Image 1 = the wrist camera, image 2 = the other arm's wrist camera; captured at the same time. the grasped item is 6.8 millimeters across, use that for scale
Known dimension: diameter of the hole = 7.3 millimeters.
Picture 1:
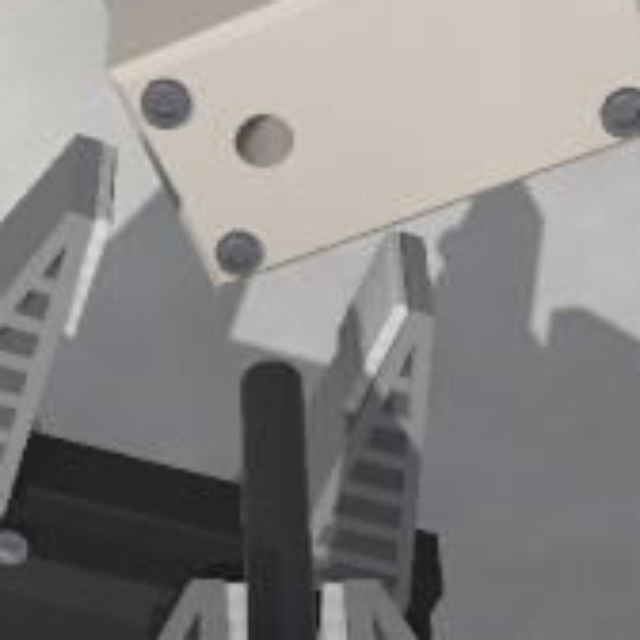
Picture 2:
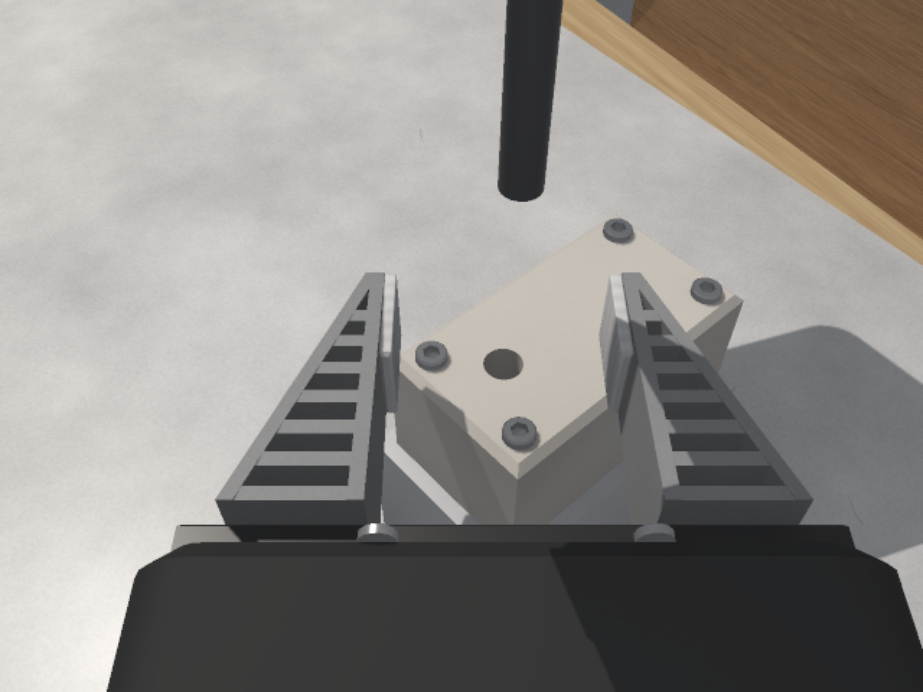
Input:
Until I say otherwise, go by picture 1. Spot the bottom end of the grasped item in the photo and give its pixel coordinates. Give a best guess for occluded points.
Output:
[271, 384]
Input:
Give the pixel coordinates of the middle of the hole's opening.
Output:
[264, 141]
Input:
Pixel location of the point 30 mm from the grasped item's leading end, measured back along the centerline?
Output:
[279, 588]
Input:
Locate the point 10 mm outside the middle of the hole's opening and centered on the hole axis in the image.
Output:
[266, 187]
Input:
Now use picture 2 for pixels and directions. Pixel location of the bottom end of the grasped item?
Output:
[520, 186]
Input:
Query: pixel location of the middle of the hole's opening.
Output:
[503, 363]
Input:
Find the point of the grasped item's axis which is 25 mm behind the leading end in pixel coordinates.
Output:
[532, 29]
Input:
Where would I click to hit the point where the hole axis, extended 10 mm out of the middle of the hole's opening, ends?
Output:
[505, 327]
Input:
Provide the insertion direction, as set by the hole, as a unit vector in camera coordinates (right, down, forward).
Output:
[0.00, 0.65, 0.76]
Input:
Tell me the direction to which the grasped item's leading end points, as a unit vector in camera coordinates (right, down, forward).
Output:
[-0.01, 0.64, 0.77]
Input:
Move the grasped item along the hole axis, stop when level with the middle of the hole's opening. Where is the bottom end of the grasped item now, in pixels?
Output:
[507, 374]
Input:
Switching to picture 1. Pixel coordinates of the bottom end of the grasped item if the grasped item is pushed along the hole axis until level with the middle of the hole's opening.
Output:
[263, 159]
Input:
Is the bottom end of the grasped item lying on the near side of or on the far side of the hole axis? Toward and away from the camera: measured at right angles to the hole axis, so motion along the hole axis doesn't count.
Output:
far side
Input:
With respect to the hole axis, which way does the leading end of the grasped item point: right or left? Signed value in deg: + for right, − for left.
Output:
0
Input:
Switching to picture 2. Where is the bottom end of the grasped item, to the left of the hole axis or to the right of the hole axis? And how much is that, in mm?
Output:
right, 0.9 mm
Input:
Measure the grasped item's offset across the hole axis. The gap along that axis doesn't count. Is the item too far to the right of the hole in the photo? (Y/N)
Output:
Y
